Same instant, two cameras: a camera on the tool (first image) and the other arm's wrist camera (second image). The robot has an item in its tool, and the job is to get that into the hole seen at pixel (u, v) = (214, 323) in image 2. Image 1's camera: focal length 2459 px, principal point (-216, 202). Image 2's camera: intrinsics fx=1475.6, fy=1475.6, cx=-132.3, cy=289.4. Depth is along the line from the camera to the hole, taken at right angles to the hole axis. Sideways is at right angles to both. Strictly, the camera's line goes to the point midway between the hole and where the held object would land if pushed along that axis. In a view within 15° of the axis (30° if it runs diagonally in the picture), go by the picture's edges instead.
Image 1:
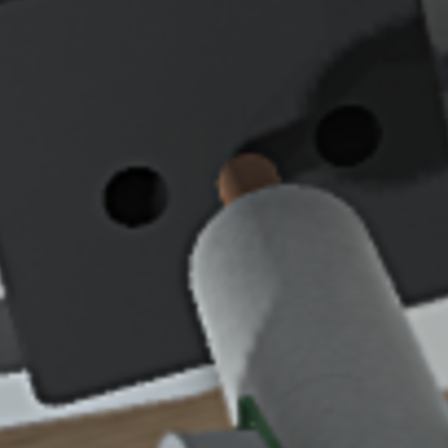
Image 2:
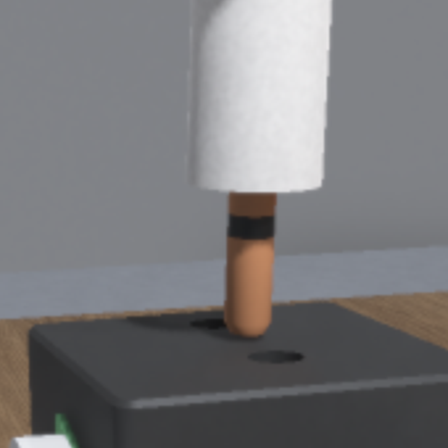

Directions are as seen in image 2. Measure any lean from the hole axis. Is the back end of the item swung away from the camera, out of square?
No
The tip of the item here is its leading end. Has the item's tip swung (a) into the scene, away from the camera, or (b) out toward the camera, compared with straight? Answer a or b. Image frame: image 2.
a
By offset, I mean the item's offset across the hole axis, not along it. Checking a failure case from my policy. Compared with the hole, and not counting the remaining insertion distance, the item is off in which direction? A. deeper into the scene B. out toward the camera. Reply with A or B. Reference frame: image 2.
B
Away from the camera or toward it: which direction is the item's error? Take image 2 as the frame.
Toward the camera.
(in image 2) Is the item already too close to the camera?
Yes
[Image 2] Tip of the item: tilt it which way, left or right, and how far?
2.8° to the right
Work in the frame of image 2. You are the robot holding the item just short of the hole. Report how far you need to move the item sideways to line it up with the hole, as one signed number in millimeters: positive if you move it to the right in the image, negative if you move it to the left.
-3.1 mm
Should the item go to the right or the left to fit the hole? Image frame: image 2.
It should go to the left.
